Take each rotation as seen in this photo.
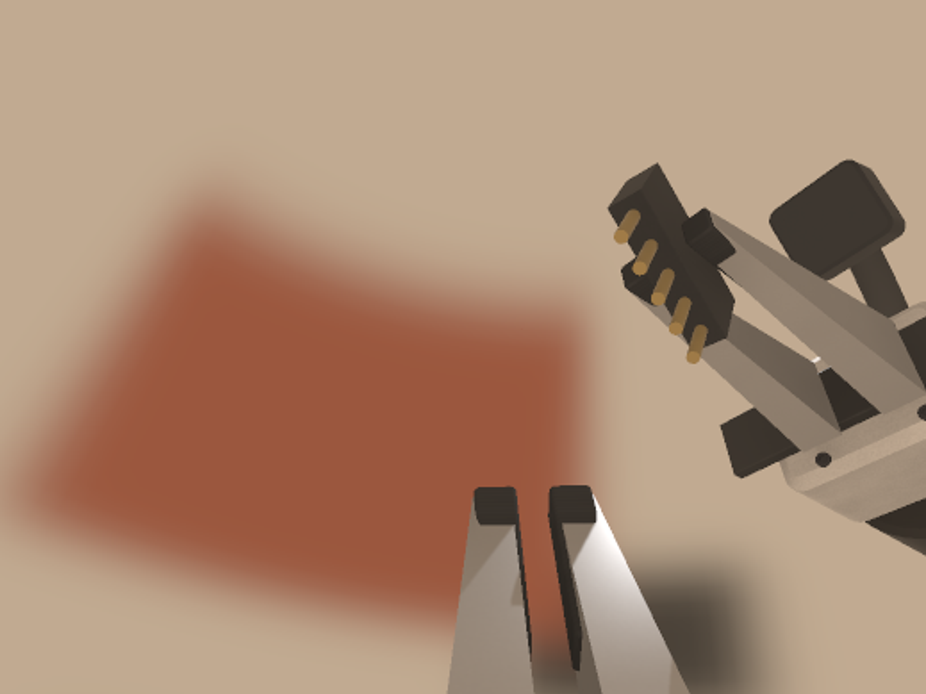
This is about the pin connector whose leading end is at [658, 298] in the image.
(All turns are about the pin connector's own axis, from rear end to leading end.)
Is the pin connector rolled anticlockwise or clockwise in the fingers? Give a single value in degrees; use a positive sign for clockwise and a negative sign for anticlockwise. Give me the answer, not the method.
+8
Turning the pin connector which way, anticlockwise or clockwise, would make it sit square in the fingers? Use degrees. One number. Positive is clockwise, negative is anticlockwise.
-8
